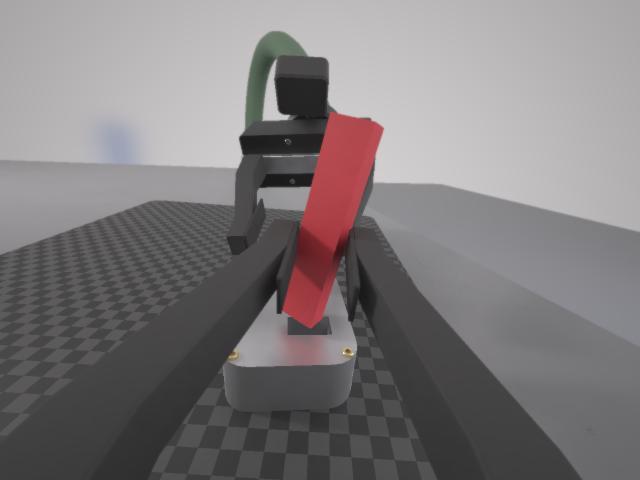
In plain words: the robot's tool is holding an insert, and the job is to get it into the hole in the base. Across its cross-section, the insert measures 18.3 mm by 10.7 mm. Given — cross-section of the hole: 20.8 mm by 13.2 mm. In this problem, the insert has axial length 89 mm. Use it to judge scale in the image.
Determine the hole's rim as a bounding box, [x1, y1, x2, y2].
[287, 316, 332, 335]
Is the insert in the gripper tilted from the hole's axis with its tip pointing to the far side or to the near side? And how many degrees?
Near side, 2°
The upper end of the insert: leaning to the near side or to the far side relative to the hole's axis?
Far side
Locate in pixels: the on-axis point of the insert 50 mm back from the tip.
(329, 216)
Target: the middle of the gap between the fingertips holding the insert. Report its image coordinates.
(322, 238)
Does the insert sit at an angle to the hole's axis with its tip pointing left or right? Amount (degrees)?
Left, 11°
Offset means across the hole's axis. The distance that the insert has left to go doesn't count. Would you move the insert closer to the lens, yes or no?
Yes
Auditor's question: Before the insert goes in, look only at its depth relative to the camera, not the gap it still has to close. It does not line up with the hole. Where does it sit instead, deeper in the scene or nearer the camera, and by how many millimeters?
Deeper in the scene, 2 mm
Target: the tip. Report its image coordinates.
(300, 314)
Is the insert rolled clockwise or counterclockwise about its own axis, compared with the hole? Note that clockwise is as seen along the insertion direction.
Clockwise
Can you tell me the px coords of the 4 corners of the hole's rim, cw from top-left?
(287, 316), (328, 316), (332, 334), (287, 335)
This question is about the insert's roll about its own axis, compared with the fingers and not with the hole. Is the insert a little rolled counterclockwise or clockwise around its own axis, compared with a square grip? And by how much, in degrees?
Clockwise, 28°
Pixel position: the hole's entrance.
(309, 325)
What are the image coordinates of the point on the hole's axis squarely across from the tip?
(309, 316)
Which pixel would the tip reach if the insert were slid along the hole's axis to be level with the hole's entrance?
(300, 322)
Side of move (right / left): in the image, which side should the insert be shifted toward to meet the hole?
Right
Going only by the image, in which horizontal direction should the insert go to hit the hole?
Rightward
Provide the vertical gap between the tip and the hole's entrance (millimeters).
5 mm
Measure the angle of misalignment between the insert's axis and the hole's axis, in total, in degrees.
11°
